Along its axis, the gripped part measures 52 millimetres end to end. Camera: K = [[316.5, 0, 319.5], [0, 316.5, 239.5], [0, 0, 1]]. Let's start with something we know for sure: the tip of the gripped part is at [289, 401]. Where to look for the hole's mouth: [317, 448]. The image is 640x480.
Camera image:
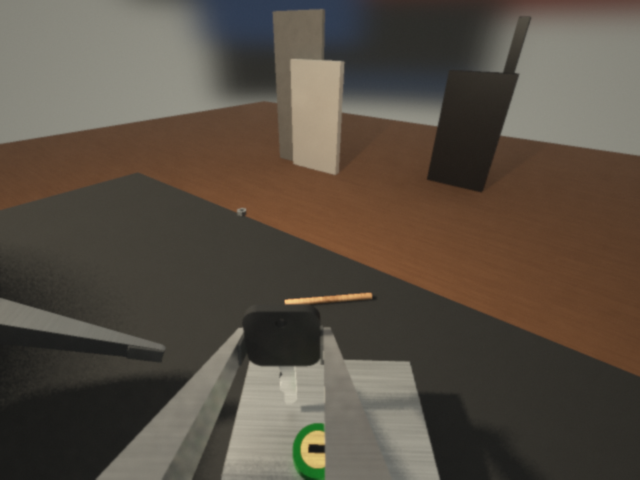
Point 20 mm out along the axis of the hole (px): [318, 419]
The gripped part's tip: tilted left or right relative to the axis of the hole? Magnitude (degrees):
1 deg right
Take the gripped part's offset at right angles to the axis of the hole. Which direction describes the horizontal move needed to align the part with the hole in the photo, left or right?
Right
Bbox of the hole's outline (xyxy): [307, 443, 327, 453]
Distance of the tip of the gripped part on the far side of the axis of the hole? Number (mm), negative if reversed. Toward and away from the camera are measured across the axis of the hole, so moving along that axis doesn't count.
+18.5
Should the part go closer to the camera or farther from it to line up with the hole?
Closer
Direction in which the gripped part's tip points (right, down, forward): [0.01, 0.88, 0.48]
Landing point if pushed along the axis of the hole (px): [289, 403]
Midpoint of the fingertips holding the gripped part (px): [285, 335]
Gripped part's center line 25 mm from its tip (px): [285, 361]
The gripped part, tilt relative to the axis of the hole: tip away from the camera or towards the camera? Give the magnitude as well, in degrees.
3 deg towards
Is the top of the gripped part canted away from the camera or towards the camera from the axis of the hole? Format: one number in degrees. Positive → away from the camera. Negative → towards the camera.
+3
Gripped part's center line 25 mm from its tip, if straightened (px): [286, 363]
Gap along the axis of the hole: 1.5 mm
